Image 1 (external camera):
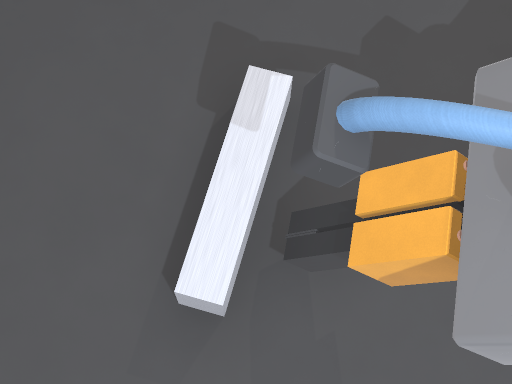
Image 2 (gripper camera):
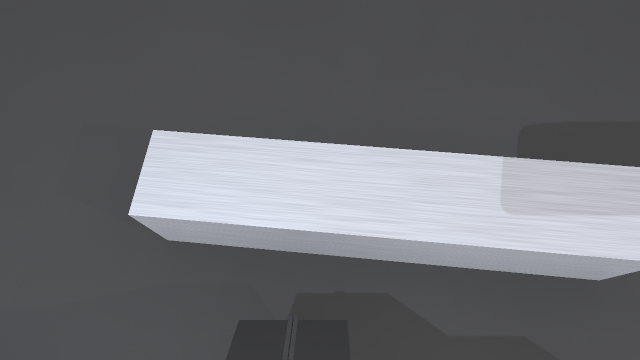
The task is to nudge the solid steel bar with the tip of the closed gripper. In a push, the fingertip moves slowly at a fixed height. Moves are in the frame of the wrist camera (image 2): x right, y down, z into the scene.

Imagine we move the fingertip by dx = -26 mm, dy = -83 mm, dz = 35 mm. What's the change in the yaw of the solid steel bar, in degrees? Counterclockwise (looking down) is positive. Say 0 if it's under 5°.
-38

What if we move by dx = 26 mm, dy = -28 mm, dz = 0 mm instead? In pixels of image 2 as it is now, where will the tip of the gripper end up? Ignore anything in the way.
(386, 250)

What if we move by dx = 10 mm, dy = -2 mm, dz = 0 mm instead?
(330, 341)

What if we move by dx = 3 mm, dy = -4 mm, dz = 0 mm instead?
(303, 333)

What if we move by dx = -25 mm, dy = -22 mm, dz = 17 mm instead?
(220, 258)

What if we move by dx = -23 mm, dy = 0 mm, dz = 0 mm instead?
(212, 348)

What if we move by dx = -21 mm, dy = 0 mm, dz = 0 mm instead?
(221, 348)
